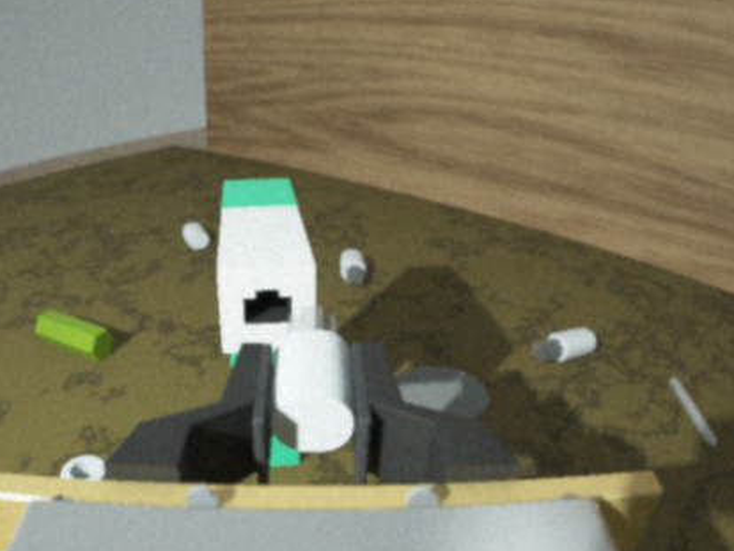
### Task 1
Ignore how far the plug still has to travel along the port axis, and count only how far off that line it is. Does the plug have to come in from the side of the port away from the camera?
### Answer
Yes
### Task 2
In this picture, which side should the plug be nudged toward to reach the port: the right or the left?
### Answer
It should be nudged toward the left.
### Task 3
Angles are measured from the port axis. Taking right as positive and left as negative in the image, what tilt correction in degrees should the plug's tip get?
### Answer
-6.6°
